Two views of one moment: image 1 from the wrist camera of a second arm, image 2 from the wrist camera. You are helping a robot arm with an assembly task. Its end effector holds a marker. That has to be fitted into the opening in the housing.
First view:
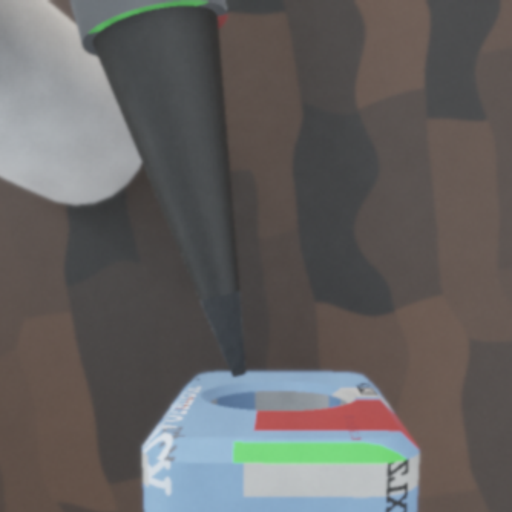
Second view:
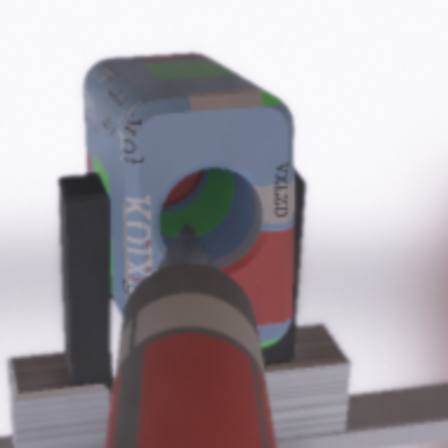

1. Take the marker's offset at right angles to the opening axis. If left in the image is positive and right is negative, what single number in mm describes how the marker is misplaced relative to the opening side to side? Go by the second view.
+4.8 mm
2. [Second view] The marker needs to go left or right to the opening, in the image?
Right
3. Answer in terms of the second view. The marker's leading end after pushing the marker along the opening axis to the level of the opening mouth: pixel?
(183, 224)
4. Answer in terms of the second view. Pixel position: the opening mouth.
(213, 221)
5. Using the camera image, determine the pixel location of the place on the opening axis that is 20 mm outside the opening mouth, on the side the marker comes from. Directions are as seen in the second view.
(249, 262)
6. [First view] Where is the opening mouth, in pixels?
(278, 394)
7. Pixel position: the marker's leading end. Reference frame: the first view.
(239, 375)
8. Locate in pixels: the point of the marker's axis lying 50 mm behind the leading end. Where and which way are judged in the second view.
(189, 364)
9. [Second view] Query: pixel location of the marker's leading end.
(186, 229)
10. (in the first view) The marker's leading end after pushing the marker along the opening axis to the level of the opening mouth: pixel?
(239, 394)
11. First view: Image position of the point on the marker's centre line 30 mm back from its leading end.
(176, 118)
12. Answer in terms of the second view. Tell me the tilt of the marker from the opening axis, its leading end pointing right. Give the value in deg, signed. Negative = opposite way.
13
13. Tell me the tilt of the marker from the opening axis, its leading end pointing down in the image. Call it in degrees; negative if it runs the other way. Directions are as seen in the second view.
0
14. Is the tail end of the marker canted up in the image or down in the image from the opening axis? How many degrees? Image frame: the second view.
0°
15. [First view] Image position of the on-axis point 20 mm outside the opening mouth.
(279, 224)
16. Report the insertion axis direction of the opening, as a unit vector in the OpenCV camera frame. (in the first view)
[0.00, 0.98, 0.21]
